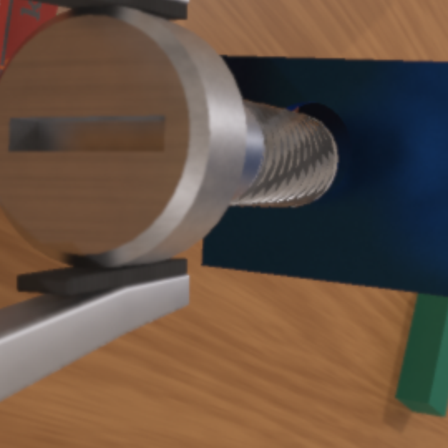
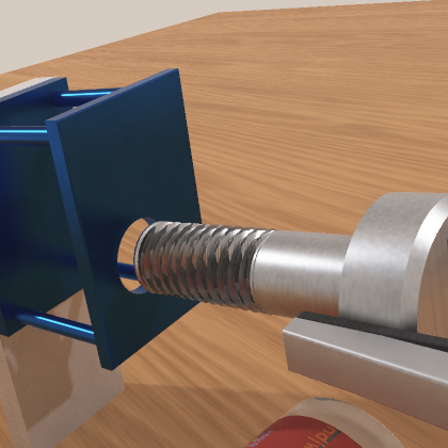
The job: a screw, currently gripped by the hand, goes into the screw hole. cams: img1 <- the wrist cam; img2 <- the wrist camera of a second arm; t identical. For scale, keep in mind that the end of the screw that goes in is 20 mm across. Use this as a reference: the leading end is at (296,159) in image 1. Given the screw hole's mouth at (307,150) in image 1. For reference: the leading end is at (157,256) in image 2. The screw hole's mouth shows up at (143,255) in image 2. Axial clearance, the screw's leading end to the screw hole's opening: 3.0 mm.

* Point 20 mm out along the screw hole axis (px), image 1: (261,149)
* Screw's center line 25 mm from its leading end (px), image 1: (244,153)
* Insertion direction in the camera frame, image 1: [0.41, 0.00, 0.91]
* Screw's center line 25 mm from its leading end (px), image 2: (234,266)
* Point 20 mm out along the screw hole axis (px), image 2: (205,266)
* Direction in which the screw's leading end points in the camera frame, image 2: [-0.63, -0.11, 0.77]
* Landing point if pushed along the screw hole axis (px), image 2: (148,255)
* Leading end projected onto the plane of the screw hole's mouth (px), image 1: (303,159)
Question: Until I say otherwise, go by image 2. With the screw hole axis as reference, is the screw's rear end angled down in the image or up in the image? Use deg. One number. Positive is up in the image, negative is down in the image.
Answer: 1
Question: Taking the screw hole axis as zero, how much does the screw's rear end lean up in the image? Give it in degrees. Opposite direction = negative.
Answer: 1
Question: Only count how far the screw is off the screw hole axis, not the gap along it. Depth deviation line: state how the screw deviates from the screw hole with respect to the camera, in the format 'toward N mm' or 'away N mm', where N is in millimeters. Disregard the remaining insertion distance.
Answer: away 2.2 mm
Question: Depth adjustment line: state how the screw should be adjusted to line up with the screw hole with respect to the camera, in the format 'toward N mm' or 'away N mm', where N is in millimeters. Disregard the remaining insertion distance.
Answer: toward 2.2 mm
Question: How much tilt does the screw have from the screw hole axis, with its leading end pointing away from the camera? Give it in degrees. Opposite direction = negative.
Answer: 4
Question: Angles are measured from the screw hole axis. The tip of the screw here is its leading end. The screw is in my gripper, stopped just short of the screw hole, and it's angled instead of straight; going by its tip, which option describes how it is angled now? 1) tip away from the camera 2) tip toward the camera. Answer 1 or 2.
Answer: 1
